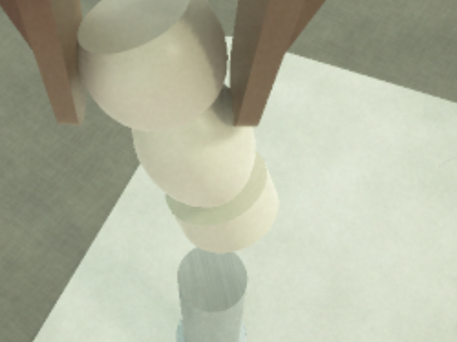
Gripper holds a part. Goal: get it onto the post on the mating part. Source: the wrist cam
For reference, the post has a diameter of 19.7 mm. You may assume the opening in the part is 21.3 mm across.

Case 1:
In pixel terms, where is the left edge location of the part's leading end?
(181, 216)
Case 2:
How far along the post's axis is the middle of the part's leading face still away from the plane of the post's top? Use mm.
31.8 mm
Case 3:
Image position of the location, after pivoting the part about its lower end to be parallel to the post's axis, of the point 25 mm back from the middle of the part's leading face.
(231, 153)
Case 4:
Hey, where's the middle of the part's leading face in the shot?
(228, 209)
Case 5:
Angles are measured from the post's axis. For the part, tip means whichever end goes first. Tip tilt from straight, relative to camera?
9° toward the camera.
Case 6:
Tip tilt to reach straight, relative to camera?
9° away from the camera.
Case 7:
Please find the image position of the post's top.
(212, 276)
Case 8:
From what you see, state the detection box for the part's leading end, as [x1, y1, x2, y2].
[181, 170, 278, 253]
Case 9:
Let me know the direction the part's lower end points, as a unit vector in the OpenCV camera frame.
[0.38, 0.69, 0.62]
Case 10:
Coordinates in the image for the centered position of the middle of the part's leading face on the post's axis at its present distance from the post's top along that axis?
(212, 227)
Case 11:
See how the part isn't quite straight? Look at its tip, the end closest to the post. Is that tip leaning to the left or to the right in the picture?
Right
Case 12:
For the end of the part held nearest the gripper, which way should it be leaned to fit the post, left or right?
right
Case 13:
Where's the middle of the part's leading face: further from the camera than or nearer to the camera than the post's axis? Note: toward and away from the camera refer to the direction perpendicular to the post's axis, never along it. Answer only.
further
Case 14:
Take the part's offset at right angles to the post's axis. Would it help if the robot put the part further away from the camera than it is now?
No
